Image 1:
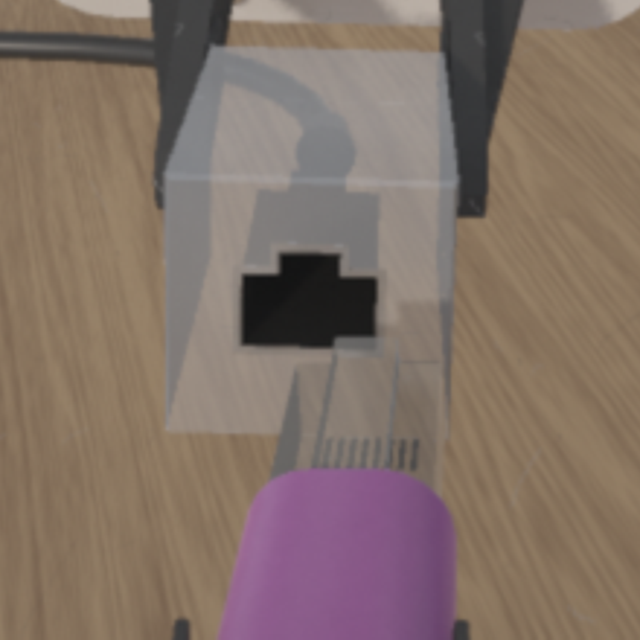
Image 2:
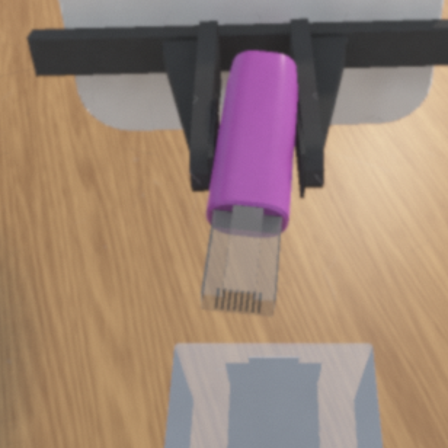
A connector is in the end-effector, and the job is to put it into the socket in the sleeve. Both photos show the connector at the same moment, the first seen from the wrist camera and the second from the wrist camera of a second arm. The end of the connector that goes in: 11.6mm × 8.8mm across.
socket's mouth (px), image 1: [308, 311]
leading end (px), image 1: [370, 397]
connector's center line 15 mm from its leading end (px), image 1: [352, 538]
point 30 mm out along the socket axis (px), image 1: [280, 581]
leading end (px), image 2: [237, 306]
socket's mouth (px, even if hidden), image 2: [273, 372]
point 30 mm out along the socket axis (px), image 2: [273, 196]
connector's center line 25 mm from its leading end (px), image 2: [252, 173]
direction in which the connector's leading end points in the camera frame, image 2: [-0.07, 0.77, -0.64]
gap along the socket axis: 10.3 mm
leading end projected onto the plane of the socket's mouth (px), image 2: [235, 374]
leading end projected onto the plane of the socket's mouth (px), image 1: [372, 321]
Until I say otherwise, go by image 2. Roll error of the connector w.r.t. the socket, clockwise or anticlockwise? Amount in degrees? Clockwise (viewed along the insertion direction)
5° anticlockwise
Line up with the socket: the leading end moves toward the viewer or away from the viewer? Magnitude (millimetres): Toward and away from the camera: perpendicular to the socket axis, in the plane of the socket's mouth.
0.9 mm toward
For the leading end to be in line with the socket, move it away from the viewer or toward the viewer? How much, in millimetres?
0.9 mm toward
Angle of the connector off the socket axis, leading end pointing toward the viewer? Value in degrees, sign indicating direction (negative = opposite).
0
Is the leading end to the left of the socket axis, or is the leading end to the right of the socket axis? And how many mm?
5.6 mm left
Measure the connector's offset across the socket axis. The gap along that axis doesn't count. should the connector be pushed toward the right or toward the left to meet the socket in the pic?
toward the right
